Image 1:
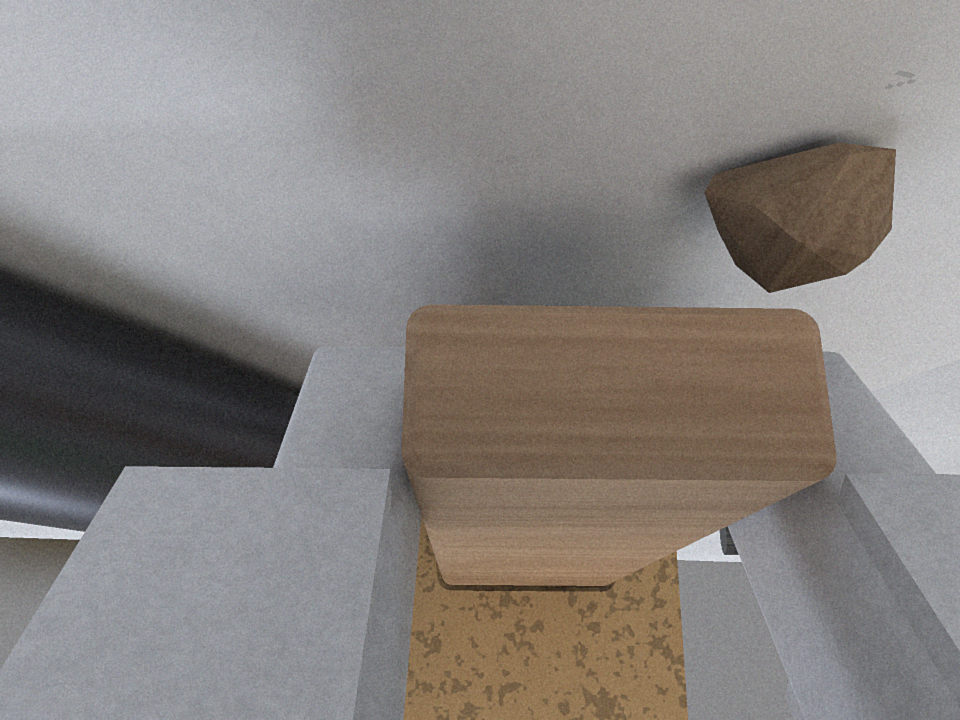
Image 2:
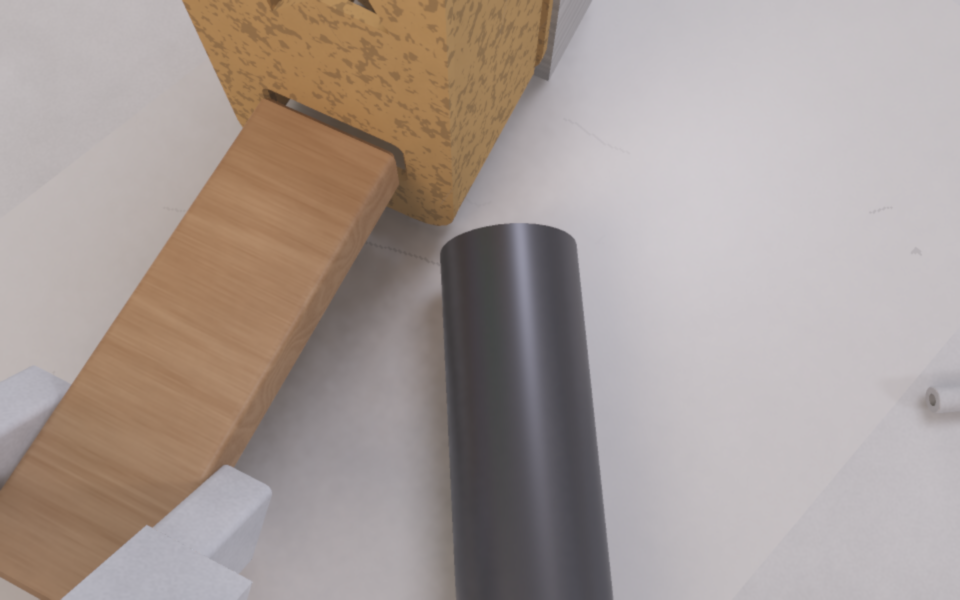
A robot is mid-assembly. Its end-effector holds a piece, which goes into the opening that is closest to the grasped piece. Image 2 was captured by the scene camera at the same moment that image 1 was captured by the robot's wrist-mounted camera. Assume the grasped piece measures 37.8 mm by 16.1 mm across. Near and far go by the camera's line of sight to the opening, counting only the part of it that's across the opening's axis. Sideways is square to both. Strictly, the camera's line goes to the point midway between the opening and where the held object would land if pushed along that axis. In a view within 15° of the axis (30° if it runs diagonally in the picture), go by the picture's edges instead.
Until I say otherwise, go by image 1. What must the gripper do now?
It's lined up and straight, so guide it straight in.
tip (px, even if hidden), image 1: x=526, y=548
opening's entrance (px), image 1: x=526, y=548
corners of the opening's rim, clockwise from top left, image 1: x=442, y=511, x=609, y=512, x=612, y=587, x=440, y=585
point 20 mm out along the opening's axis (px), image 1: x=532, y=537
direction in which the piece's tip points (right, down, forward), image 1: [-0.01, 0.33, 0.94]
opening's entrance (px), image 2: x=335, y=136
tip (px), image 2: x=333, y=139
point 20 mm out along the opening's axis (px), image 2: x=296, y=199
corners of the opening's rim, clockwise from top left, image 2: x=263, y=88, x=400, y=149, x=404, y=181, x=277, y=123
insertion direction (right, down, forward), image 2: [0.44, -0.84, 0.31]
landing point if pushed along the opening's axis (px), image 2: x=335, y=135
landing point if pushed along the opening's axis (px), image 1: x=526, y=549
